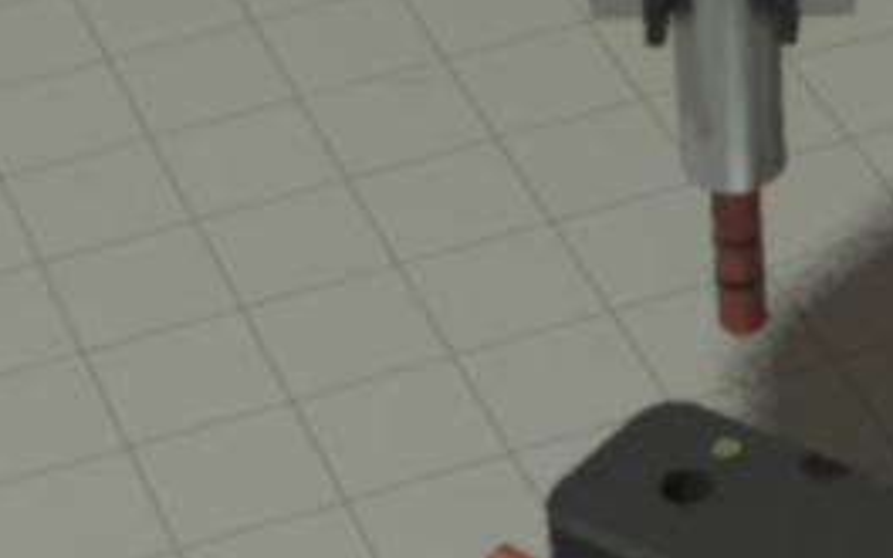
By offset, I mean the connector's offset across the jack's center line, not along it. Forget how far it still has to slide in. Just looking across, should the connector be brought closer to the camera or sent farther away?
farther away
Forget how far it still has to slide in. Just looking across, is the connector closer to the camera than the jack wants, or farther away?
closer
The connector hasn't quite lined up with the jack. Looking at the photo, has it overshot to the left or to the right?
It has overshot to the right.
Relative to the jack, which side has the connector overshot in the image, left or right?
Right
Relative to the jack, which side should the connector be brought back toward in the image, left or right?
Left
